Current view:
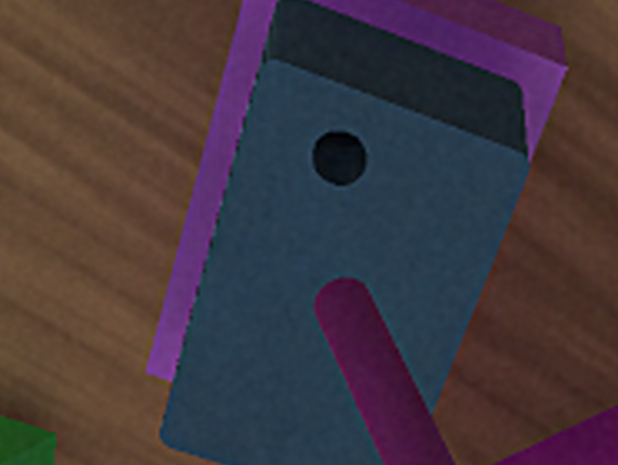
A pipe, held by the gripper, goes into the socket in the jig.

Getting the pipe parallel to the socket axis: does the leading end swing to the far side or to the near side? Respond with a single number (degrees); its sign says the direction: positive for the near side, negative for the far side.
-5

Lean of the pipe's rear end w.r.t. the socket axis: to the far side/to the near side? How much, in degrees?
5 deg to the far side

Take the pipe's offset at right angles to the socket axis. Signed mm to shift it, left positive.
3 mm

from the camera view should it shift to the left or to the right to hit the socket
to the left

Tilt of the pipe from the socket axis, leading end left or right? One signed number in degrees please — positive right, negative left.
-19

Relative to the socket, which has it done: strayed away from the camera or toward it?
away

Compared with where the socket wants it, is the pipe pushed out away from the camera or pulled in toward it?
Pushed out

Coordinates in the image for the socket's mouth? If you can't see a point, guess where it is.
[339, 158]

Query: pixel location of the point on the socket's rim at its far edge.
[336, 185]

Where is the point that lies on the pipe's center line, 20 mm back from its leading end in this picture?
[384, 390]

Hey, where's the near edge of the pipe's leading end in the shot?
[346, 277]

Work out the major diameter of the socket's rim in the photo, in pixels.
57

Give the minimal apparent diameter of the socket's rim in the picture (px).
53

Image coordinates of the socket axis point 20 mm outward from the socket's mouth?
[332, 211]

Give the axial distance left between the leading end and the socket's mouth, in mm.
45

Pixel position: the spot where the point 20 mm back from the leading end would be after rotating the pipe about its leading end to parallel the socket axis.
[334, 375]

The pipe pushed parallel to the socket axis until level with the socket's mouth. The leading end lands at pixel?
[356, 173]
